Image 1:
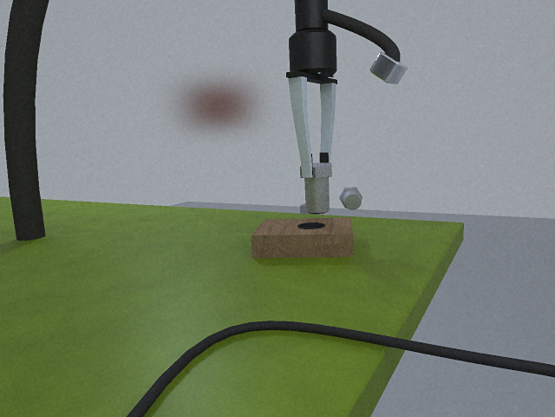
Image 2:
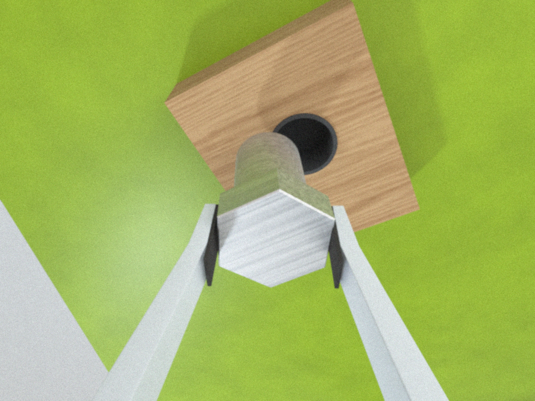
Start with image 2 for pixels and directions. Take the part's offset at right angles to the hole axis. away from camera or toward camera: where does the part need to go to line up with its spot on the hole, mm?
away from camera, 1.8 mm
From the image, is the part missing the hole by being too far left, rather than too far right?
Yes
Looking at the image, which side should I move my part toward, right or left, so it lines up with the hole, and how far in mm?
Right, 18.5 mm
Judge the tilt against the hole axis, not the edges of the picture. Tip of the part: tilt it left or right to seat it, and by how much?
Right by 3°
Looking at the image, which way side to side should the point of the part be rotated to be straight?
Right
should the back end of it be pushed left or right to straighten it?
left
